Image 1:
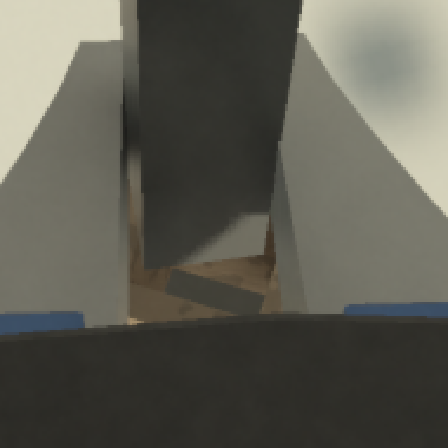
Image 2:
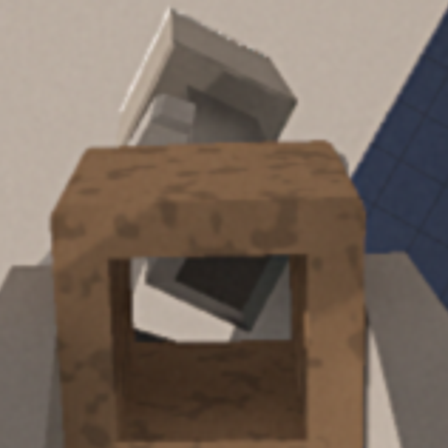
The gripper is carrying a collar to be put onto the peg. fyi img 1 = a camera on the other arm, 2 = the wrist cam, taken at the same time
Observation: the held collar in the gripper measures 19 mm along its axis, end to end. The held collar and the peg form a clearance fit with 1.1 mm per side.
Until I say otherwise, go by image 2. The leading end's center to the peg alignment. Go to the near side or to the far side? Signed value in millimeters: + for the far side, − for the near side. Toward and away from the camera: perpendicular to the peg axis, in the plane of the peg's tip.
+1.4
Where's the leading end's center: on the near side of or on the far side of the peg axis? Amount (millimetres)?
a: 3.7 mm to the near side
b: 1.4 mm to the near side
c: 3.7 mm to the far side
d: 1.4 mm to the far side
b
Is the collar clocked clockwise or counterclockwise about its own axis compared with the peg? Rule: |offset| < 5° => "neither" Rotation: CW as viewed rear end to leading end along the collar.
counterclockwise
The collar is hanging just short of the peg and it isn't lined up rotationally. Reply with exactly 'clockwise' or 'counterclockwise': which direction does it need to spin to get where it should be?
clockwise
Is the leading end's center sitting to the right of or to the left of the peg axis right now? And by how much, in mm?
1.1 mm left
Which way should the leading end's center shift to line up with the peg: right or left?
right
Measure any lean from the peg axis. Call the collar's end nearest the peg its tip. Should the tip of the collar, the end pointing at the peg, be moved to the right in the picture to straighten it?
No
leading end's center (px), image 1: [209, 241]
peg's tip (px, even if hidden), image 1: [192, 221]
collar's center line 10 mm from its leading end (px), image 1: [209, 294]
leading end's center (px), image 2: [210, 265]
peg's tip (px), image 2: [225, 263]
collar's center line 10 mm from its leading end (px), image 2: [209, 306]
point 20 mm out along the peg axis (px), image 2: [239, 351]
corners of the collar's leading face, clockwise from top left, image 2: [81, 146], [335, 139], [334, 380], [93, 383]
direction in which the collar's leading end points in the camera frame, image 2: [0.06, -0.28, 0.96]
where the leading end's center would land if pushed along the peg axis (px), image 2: [208, 249]
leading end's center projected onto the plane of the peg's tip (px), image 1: [211, 213]
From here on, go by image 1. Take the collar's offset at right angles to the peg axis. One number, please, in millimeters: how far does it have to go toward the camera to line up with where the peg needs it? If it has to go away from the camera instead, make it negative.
+0.9 mm
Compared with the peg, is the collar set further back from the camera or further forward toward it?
Further back
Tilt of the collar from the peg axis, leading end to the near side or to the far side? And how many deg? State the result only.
0°
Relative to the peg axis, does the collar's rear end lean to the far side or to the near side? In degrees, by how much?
0°
